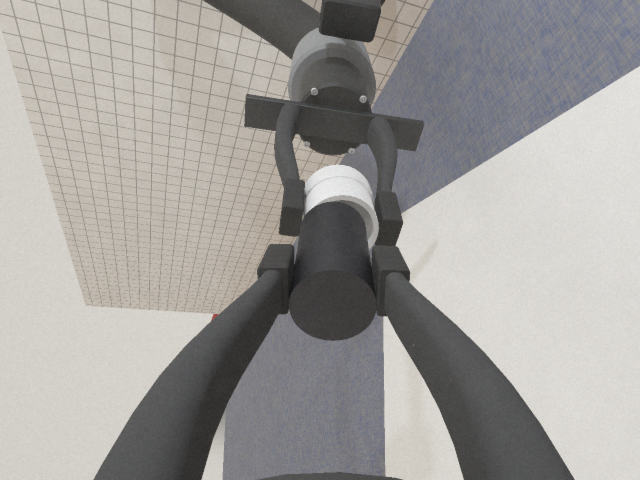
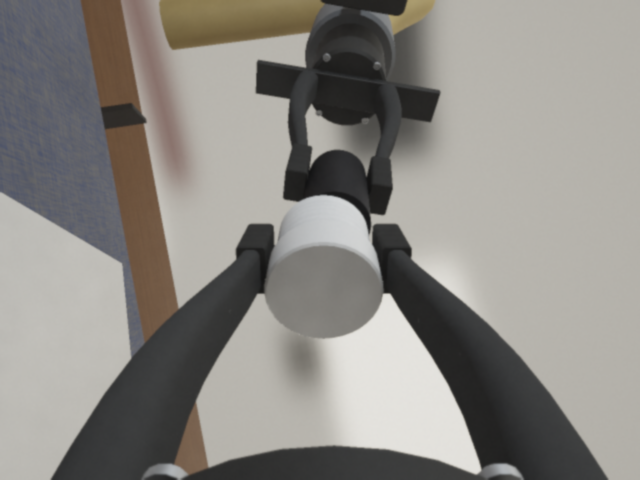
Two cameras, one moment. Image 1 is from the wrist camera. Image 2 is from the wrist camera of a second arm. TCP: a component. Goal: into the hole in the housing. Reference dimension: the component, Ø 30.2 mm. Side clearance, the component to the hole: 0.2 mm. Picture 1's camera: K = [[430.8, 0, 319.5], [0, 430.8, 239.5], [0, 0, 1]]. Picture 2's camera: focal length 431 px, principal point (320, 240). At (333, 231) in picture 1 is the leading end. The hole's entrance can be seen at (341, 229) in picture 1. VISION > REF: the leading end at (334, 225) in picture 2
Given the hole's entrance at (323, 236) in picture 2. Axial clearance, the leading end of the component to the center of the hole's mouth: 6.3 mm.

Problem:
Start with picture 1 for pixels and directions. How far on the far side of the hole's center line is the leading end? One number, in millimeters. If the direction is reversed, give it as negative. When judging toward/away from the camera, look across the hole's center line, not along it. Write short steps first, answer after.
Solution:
Picture 1: leading end at (333, 231), hole at (341, 229)
Picture 2: leading end at (334, 225), hole at (323, 236)
Let g be the gap along the axis, d the offset away from picture 1's camera, and s the offset to the right in picture 1
s ≈ -4.0 mm
In picture 1 it looks 0.4 mm out along the axis: 0.46 g + 0.89 d + 0.02 s = 0.4
In picture 2 it looks 4.4 mm out along the axis: 0.48 g - 0.84 d + 0.25 s = 4.4
Solving: g = 6.4 mm, d = -2.8 mm
Answer: -2.8

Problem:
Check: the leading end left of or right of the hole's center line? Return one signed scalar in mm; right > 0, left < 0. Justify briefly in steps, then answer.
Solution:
Leading end at (333, 231), hole at (341, 229)
Gap along the axis ≈ 6.3 mm
Pushed straight in, it lands at (332, 225)
Its miss has a component of 8.5 px left
Scale that way ≈ 2.12 px/mm
Offset = 8.5 / 2.12 = 4.0 mm
Answer: -4.0

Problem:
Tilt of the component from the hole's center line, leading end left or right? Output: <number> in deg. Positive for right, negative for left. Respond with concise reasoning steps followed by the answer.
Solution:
Leading end at (333, 231)
50 mm back along its center line: (332, 296)
If it were straight, that would be at (339, 296)
The difference has a component of 7.2 px left
At about 2.8 px/mm, that's 7.2 / 2.8 = 2.6 mm
Its tail end leans asin(2.6 / 50) = 3° that way, so its leading end points right
Answer: 3
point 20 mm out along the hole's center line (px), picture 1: (344, 250)
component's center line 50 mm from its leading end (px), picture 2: (337, 181)
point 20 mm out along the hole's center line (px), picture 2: (323, 214)
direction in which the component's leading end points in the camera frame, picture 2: [-0.05, 0.48, -0.88]
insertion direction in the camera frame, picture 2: [0.00, 0.49, -0.87]
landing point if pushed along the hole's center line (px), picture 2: (335, 232)
